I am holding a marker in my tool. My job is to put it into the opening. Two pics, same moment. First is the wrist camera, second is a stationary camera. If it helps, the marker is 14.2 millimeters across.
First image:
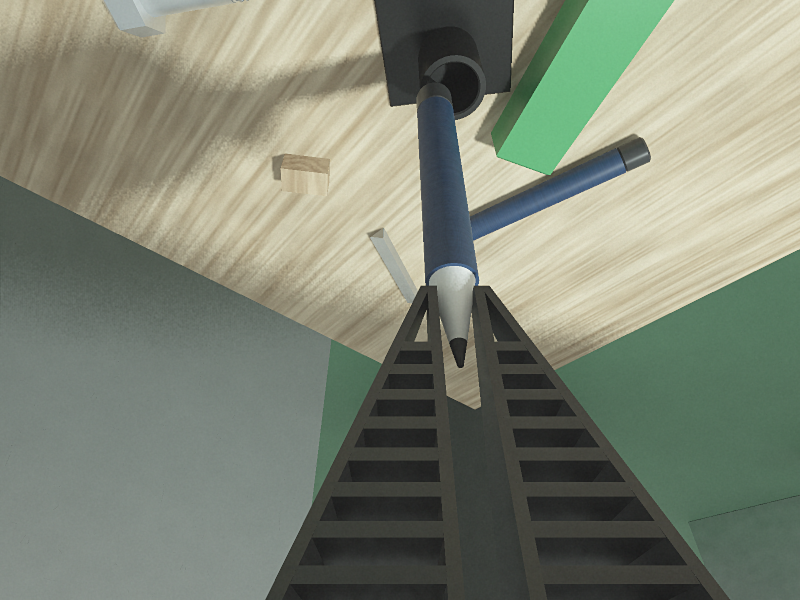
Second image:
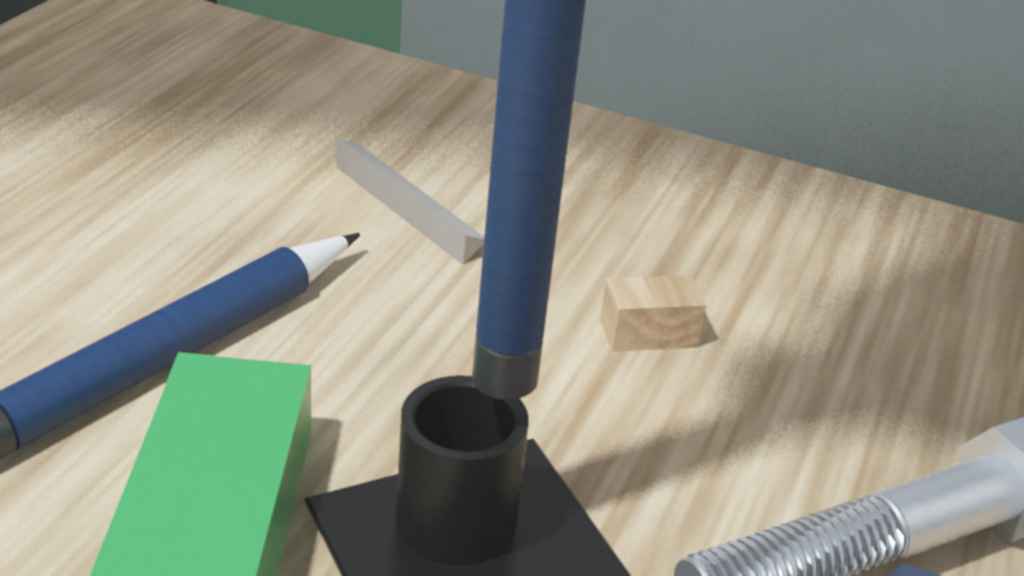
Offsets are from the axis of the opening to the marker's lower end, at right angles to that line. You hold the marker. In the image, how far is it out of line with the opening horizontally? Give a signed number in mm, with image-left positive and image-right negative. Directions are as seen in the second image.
-7.7 mm
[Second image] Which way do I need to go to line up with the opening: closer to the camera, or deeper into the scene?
Closer to the camera.
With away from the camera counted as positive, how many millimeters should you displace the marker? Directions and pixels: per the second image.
-3.3 mm
